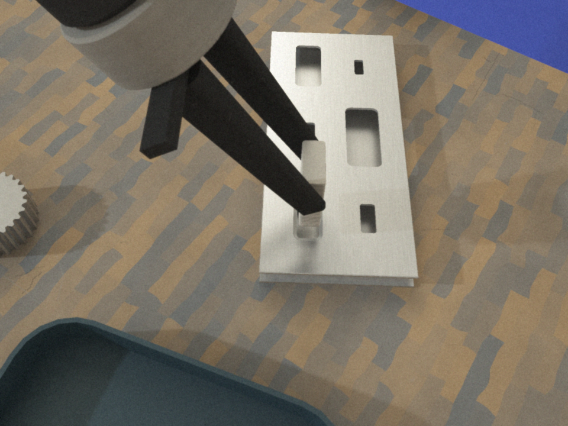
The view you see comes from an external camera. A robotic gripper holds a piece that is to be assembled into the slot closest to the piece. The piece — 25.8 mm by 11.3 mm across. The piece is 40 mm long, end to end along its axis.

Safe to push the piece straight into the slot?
Yes. It's lined up and straight, so slide it straight in.

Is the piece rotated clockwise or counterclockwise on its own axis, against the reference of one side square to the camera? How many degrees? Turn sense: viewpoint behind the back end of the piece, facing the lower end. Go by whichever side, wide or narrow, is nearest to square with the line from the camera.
counterclockwise, 5 degrees

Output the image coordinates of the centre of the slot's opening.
[307, 216]

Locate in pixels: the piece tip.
[309, 206]

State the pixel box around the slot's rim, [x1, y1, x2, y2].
[296, 195, 319, 237]

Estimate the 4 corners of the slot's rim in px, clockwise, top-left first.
[297, 195], [318, 196], [319, 237], [296, 237]

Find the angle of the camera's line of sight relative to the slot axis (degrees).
31 degrees

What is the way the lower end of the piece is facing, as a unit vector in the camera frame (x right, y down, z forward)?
[-0.01, 0.52, 0.85]

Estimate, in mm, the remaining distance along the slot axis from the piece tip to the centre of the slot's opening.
10.8 mm

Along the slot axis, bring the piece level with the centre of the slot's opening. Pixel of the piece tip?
[308, 216]

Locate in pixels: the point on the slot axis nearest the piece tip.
[309, 206]
